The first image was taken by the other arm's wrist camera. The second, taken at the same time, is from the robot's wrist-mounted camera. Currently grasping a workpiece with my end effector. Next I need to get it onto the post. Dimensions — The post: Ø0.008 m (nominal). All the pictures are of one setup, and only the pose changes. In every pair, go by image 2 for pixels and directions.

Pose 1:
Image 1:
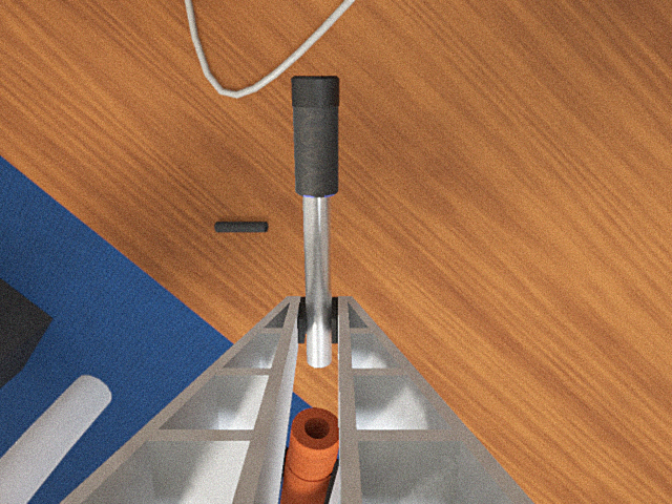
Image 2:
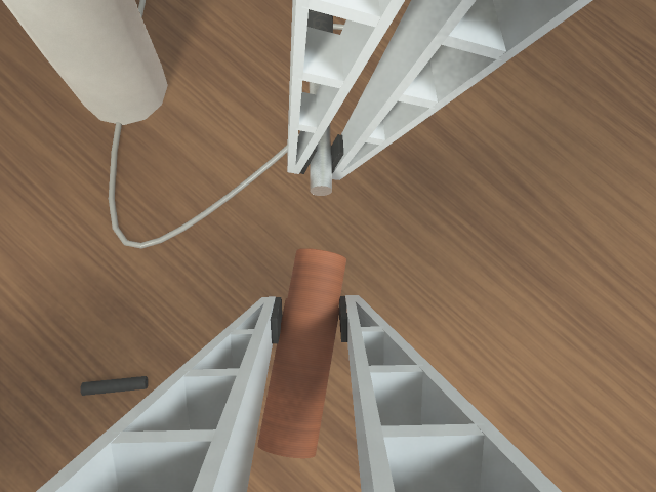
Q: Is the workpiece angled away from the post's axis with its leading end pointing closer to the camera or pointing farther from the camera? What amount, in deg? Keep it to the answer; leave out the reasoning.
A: closer, 8.7°
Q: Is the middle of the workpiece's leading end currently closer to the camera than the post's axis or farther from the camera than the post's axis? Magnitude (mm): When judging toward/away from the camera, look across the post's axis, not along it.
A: closer, 2.5 mm
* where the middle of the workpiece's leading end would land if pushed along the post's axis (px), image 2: (320, 187)

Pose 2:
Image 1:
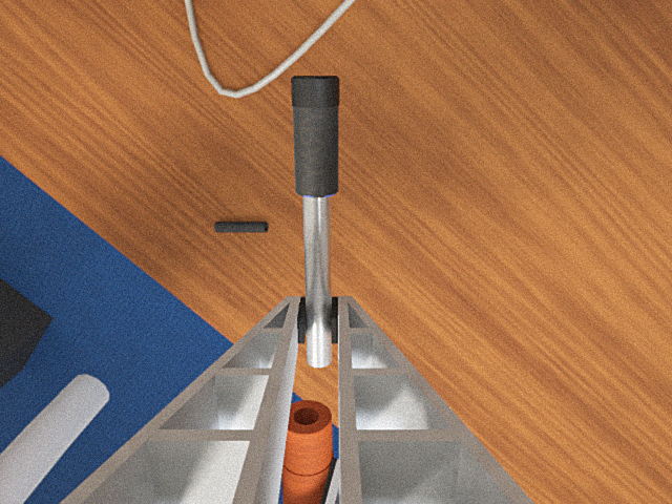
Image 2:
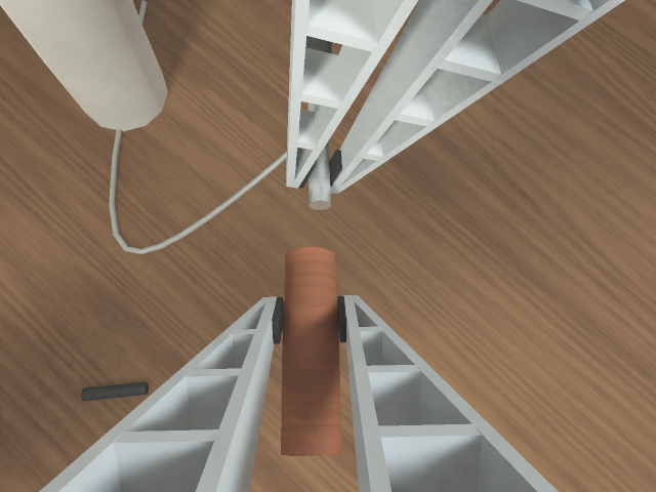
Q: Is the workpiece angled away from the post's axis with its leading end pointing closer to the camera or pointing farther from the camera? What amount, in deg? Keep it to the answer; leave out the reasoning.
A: 0.0°
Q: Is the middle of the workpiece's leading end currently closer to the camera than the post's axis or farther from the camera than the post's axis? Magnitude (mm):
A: closer, 3.5 mm
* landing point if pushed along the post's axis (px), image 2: (309, 201)

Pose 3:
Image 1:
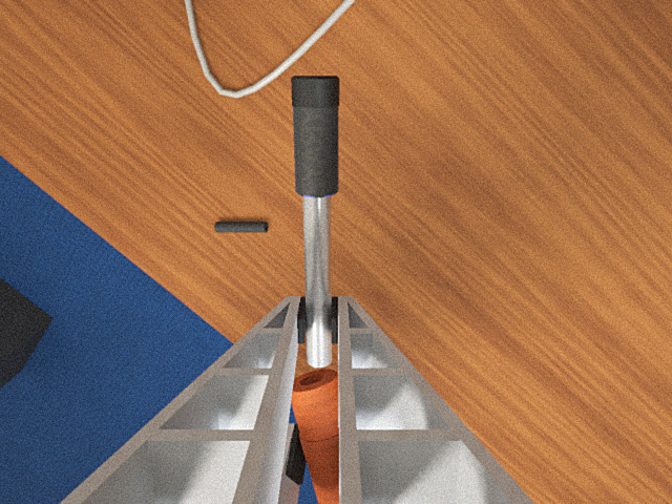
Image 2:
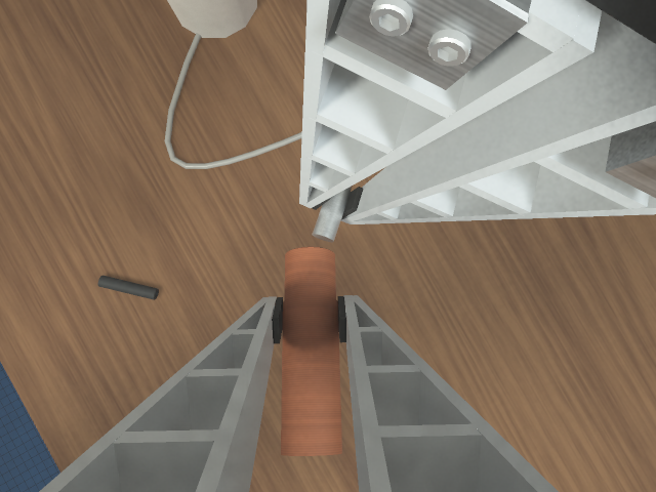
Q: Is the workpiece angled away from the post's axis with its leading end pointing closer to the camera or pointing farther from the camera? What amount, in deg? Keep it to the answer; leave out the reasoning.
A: farther, 12.1°
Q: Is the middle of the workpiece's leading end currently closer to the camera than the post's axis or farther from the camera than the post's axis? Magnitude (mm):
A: closer, 0.9 mm
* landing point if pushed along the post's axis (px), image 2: (316, 235)

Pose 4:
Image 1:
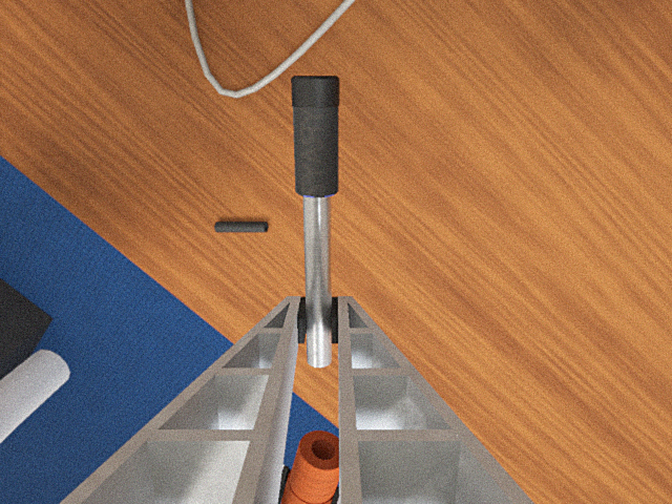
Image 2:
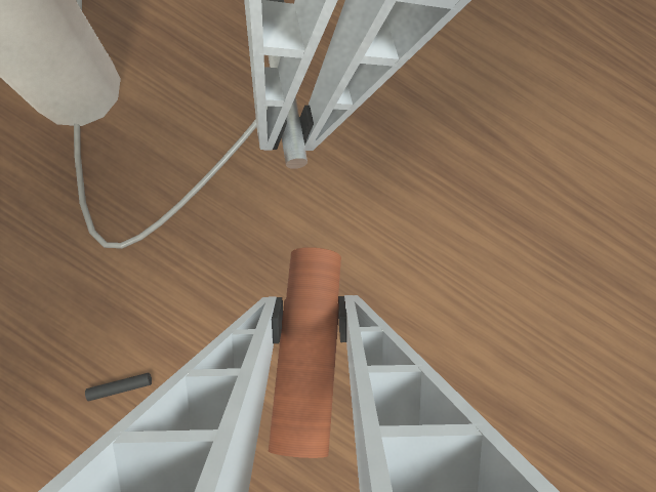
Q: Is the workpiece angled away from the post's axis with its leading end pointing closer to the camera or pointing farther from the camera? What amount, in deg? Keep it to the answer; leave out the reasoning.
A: 0.0°
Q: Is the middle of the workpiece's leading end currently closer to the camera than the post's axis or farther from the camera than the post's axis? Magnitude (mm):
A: closer, 0.8 mm
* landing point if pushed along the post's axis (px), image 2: (300, 161)
